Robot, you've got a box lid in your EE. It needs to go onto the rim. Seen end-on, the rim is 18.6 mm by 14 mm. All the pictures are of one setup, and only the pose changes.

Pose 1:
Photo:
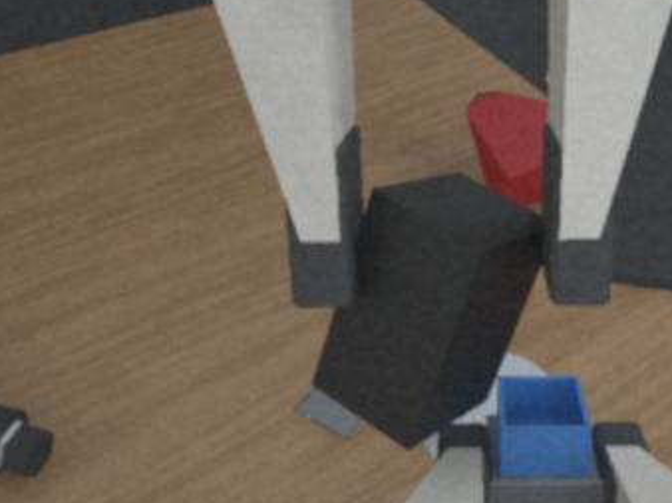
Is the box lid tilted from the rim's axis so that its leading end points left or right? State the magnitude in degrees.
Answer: Left, 19 degrees
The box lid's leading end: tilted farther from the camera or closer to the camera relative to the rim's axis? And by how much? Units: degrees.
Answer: Farther, 4 degrees
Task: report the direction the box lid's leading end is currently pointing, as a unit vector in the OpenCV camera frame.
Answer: [-0.32, 0.87, 0.38]
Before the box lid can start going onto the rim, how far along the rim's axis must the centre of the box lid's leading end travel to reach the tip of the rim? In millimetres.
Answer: 4.3 mm

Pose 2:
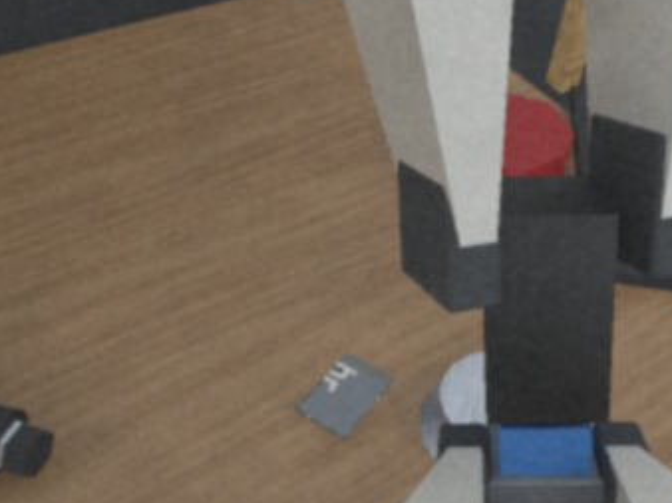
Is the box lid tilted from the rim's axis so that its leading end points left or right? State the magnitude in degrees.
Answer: 0 degrees
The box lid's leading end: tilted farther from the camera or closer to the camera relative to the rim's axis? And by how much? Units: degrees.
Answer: 0 degrees
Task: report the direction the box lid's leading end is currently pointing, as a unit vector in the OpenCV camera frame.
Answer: [0.01, 0.94, 0.34]
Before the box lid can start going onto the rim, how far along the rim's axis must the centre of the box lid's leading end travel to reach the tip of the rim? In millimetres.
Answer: 2.2 mm

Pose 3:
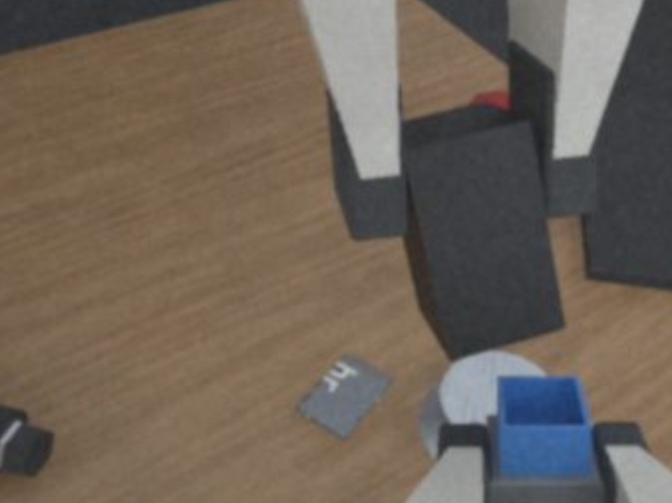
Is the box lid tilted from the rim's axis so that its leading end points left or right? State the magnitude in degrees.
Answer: Right, 10 degrees
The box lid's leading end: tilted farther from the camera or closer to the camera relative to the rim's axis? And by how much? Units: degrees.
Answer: Farther, 1 degree
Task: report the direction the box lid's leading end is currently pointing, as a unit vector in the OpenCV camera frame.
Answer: [0.19, 0.92, 0.34]
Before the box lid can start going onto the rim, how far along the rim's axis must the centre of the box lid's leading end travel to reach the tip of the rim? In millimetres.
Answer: 12.8 mm

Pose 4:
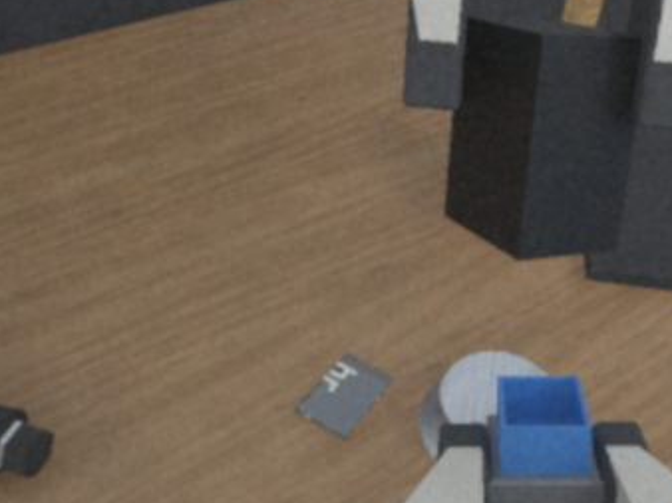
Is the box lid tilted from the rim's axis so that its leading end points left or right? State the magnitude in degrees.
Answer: Left, 6 degrees
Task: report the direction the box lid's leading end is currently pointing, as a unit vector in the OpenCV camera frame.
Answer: [-0.09, 0.94, 0.34]
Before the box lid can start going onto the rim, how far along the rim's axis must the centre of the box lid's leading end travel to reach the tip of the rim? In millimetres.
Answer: 26.0 mm

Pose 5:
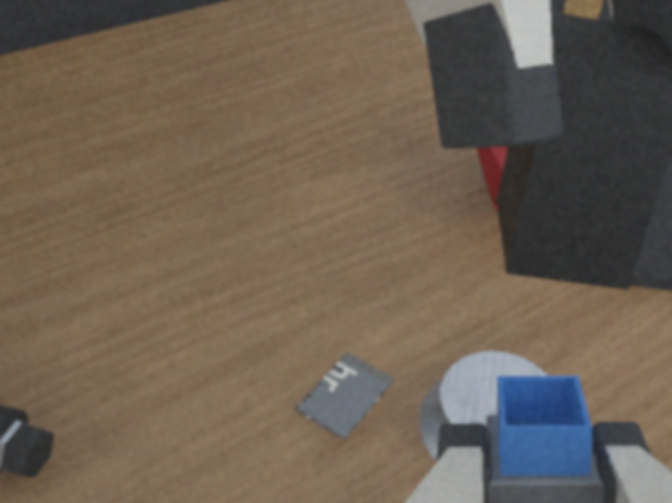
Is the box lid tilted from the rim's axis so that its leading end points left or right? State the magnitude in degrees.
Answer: Left, 12 degrees
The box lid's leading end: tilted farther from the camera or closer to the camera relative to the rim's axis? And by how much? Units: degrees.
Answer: Farther, 11 degrees
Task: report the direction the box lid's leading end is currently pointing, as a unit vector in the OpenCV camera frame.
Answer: [-0.17, 0.84, 0.51]
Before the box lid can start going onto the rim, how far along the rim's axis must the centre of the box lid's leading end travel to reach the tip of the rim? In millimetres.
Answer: 25.6 mm

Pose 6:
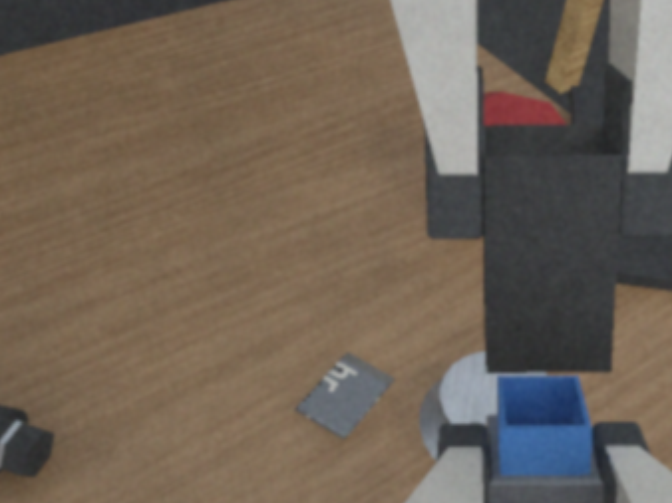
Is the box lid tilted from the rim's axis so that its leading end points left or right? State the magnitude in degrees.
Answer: 0 degrees
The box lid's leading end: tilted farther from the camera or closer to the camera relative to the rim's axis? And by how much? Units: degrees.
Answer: 0 degrees
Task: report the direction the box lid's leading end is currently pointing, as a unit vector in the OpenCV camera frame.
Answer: [0.01, 0.94, 0.34]
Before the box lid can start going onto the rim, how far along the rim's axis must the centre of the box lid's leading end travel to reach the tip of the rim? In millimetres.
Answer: 10.5 mm

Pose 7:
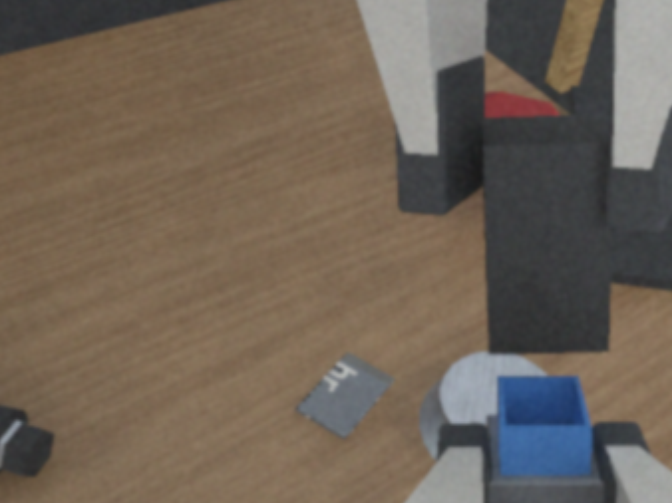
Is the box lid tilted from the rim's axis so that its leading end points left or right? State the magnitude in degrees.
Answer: Right, 1 degree
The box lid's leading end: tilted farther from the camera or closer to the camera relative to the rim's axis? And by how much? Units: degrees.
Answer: 0 degrees
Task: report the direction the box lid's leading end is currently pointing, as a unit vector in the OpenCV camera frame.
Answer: [0.03, 0.94, 0.34]
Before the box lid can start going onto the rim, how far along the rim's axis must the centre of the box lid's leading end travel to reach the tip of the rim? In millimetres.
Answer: 10.7 mm

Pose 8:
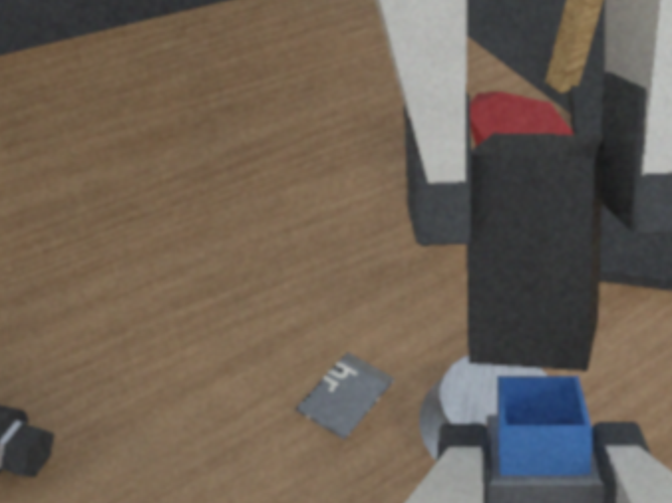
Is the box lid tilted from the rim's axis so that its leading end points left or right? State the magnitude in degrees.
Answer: 0 degrees
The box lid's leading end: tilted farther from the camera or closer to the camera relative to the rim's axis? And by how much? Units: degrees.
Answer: Closer, 3 degrees
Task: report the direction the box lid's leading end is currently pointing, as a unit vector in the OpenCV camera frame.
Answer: [0.01, 0.96, 0.29]
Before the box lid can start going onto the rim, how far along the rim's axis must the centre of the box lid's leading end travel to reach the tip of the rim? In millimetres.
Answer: 8.4 mm
